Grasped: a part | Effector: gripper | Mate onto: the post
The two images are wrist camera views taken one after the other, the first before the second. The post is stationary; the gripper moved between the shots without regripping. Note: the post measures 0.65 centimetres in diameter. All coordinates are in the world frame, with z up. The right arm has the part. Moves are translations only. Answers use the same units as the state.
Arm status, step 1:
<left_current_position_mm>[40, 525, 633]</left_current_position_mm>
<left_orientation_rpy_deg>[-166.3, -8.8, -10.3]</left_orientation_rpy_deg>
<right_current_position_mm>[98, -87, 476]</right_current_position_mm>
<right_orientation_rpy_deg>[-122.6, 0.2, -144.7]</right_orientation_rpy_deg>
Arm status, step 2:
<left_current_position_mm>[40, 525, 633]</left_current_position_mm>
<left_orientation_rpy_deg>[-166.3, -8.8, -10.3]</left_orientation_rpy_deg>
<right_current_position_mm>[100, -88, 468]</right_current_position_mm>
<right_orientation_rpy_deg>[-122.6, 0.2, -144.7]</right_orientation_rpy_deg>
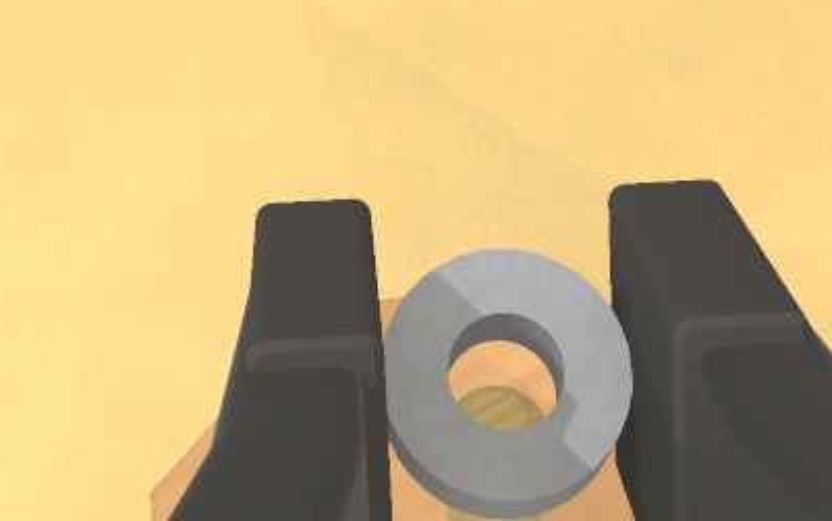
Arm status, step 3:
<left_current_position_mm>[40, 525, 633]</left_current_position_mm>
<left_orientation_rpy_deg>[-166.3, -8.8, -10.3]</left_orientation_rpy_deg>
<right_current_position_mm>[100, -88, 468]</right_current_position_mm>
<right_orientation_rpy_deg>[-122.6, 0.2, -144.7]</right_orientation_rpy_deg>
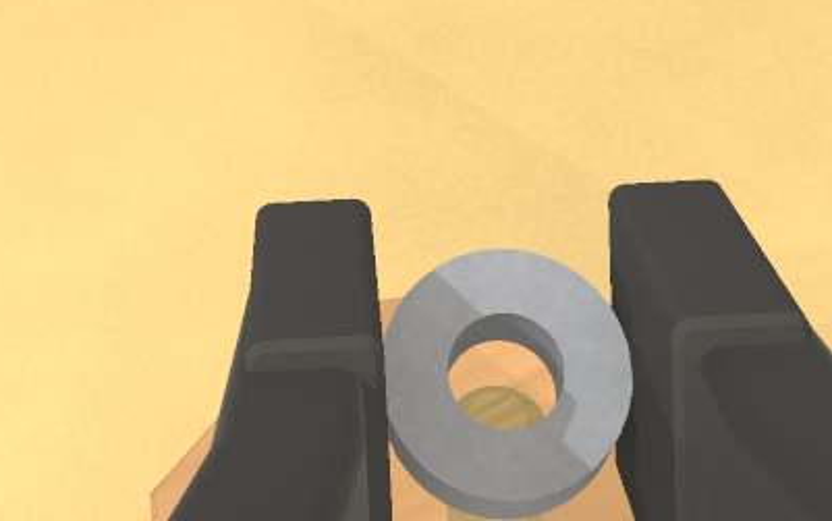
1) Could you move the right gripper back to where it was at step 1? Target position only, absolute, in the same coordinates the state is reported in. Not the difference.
[98, -87, 476]
